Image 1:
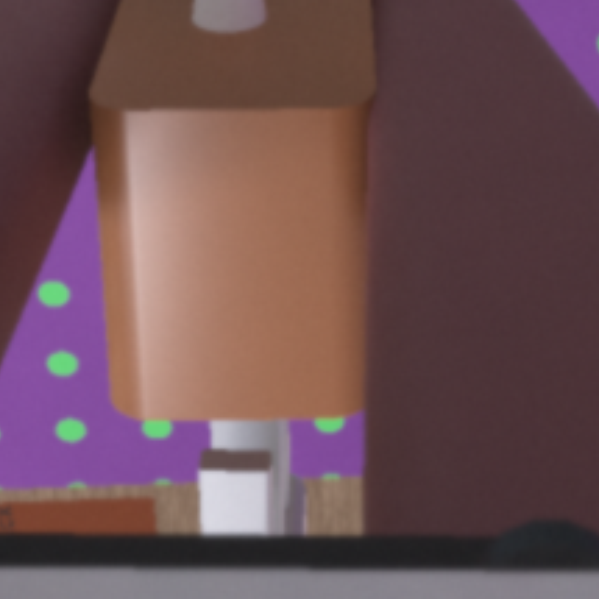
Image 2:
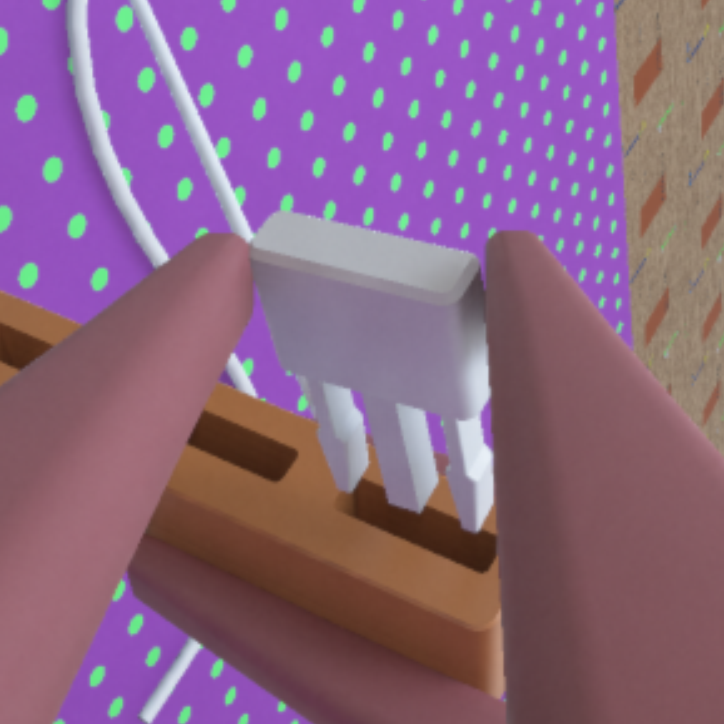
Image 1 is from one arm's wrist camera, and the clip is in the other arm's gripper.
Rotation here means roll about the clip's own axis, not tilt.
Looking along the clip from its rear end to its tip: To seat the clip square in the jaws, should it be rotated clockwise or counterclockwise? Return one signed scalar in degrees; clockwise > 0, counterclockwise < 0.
-25
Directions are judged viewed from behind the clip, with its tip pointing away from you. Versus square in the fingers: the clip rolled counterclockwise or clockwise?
clockwise
